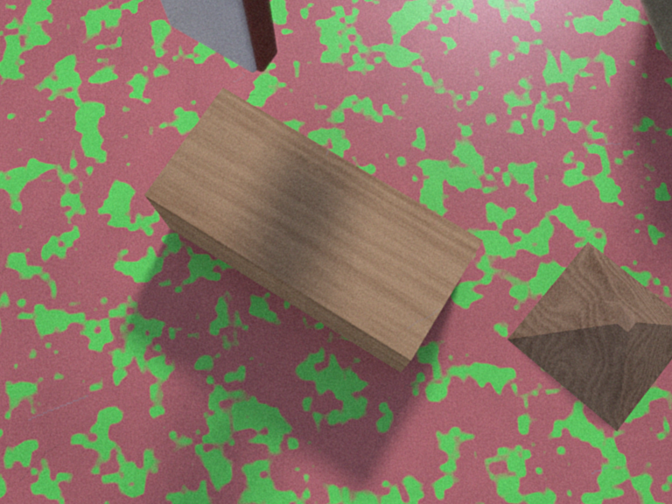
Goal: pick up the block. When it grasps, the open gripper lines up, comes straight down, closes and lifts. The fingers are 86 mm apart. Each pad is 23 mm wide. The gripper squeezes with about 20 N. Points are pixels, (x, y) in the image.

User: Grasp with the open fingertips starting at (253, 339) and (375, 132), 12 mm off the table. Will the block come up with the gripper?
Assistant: Yes.
